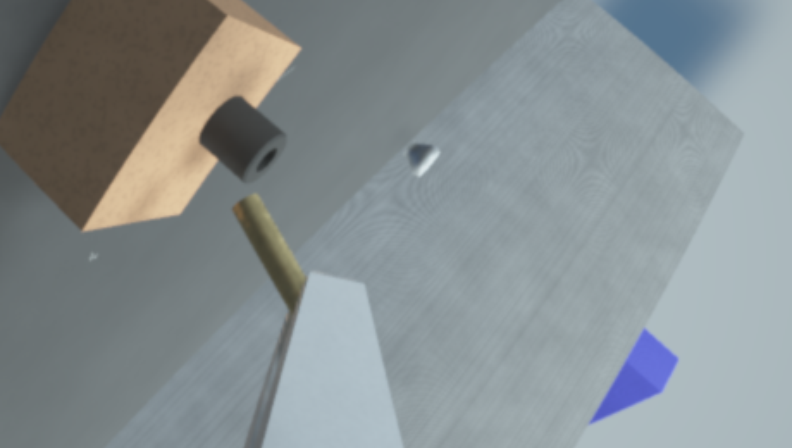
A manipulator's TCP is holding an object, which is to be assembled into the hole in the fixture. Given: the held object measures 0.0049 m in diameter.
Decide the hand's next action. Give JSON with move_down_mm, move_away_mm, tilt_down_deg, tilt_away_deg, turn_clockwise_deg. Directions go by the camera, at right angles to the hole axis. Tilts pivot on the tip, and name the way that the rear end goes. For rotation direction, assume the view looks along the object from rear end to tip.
{"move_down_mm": -7.4, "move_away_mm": 4.7, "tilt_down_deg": -18, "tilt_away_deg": 4, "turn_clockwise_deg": 0}
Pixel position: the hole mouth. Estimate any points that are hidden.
(266, 160)
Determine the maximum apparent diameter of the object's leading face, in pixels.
31
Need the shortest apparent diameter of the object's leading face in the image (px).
9
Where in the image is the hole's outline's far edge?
(269, 163)
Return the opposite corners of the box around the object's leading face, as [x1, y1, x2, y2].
[231, 193, 258, 211]
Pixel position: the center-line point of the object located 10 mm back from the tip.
(275, 256)
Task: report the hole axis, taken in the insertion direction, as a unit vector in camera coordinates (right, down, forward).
[-0.76, -0.65, 0.03]
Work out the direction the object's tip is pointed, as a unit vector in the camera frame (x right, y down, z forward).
[-0.52, -0.84, 0.11]
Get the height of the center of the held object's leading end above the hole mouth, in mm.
3
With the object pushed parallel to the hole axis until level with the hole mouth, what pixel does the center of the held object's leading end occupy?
(230, 189)
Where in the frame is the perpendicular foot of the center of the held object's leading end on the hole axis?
(281, 172)
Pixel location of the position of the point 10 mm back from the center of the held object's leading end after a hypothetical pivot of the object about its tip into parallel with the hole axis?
(291, 243)
